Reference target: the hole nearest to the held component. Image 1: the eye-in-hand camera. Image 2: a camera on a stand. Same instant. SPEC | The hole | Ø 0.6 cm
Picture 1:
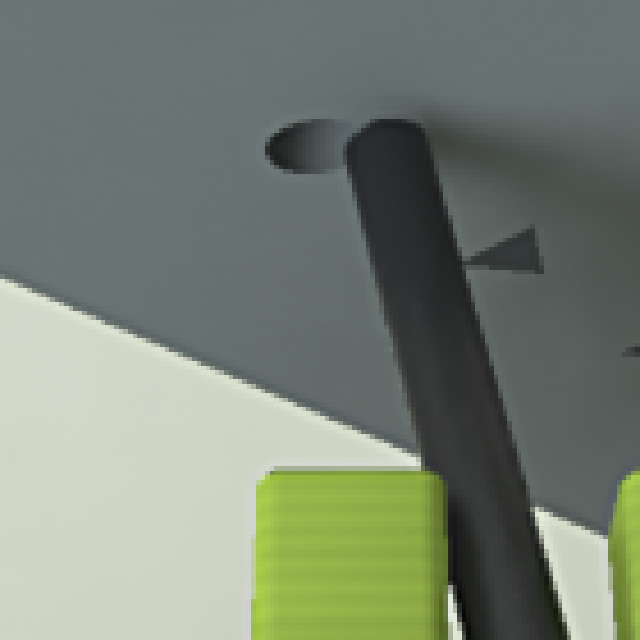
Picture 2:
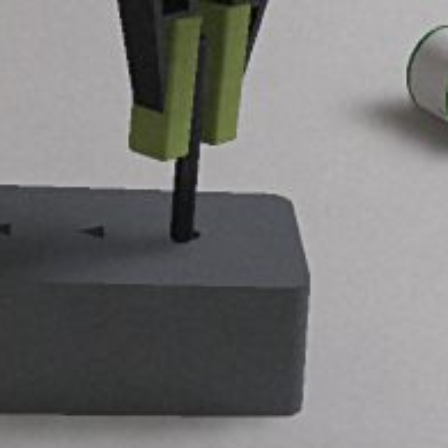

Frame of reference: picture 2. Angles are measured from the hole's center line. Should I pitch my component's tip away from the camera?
No.
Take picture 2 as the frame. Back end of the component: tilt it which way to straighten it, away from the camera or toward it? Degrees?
Away from the camera, 8.8°
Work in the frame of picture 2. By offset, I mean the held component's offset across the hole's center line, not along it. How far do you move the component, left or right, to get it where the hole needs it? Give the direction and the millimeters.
1.3 mm right
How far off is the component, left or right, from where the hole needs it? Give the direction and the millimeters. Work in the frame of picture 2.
1.3 mm left
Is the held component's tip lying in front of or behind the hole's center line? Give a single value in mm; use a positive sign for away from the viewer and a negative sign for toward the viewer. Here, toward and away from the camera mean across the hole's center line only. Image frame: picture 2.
-3.9
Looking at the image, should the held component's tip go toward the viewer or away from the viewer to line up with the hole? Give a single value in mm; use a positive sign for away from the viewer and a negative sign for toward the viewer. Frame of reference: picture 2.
3.9
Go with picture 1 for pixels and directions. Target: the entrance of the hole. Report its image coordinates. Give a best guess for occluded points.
x=315, y=147
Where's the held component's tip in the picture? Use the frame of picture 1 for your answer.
x=382, y=136
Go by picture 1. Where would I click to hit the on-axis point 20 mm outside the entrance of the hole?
x=347, y=475
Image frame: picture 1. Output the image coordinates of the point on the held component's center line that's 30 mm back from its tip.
x=512, y=622
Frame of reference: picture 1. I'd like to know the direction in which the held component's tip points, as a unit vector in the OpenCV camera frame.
[-0.20, -0.65, 0.73]
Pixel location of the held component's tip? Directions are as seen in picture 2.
x=180, y=239
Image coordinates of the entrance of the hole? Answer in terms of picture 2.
x=186, y=234
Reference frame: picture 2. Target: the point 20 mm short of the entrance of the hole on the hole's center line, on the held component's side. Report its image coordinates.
x=189, y=146
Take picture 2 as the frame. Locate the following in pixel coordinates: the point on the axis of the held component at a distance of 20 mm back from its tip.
x=187, y=158
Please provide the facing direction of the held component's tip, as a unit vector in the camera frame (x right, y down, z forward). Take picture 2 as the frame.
[-0.18, 0.73, 0.66]
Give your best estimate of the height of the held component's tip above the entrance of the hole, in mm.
0.4 mm
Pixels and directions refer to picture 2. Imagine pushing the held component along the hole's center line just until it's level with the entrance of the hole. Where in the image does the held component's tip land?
x=180, y=241
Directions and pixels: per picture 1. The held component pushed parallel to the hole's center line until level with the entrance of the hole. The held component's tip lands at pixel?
x=381, y=130
